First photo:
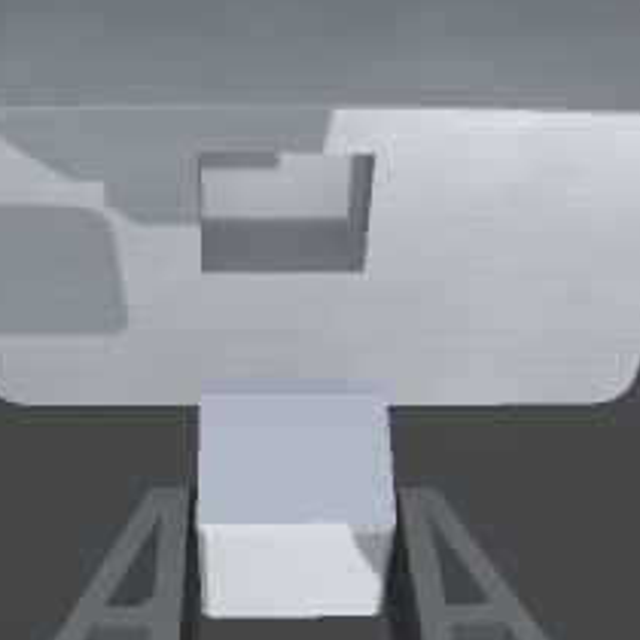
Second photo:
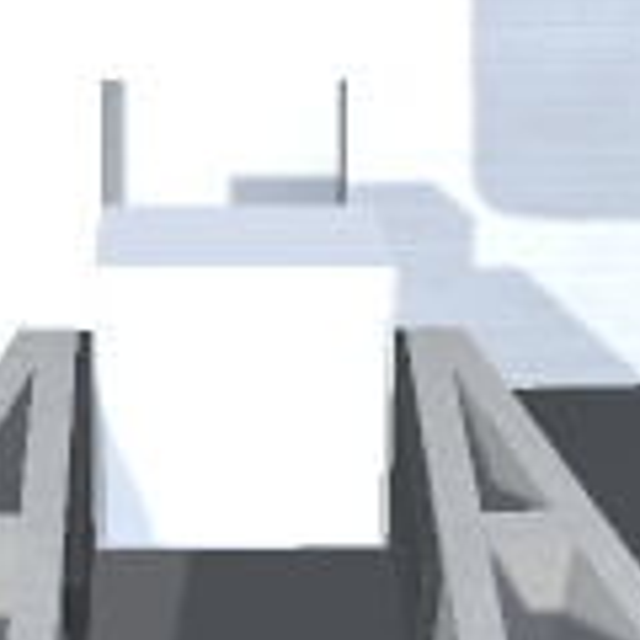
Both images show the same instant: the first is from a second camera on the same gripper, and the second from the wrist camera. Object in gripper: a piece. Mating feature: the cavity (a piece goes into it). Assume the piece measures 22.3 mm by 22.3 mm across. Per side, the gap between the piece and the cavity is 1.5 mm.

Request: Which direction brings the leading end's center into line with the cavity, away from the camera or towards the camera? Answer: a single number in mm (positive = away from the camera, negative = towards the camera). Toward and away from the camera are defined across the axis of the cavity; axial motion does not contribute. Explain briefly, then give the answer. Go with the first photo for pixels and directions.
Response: The first photo: leading end at (290, 439), cavity at (284, 216)
The second photo: leading end at (235, 330), cavity at (223, 200)
Let g be the gap along the axis, d the offset away from the first photo's camera, and s the offset to the right in the first photo
s ≈ 0.1 mm
In the first photo it looks 28.4 mm out along the axis: 0.71 g + 0.71 d = 28.4
In the second photo it looks 11.0 mm out along the axis: 0.26 g - 0.96 d - 0.06 s = 11.0
Solving: g = 40.5 mm, d = -0.5 mm
So: +0.5
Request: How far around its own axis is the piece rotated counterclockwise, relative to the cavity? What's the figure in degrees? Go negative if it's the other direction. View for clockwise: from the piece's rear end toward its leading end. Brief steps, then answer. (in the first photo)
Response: Across its leading end, its midline runs from (210, 439) to (371, 439)
Matched to the cavity, that would run from (210, 439) to (371, 439)
So it's rolled about 0°
So: 0
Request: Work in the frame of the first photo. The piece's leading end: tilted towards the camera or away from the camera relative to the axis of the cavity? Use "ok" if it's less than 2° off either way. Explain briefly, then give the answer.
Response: Leading end at (290, 439)
20 mm back along its center line: (293, 577)
If it were straight, that would be at (294, 577)
The difference has a component of 0.0 px away from the camera
At about 3.99 px/mm, that's 0.0 / 3.99 = 0.0 mm
Its rear end leans asin(0.0 / 20) = 0° that way
So: ok
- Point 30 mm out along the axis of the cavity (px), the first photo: (288, 376)
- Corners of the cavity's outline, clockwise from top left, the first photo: (197, 153), (375, 153), (363, 273), (202, 273)
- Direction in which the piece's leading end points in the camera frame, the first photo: [0.00, -0.76, 0.65]
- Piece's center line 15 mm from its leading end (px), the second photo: (241, 393)
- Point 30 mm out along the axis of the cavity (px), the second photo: (231, 287)
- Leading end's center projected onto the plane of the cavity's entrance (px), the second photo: (223, 204)
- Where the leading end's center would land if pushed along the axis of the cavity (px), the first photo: (285, 214)
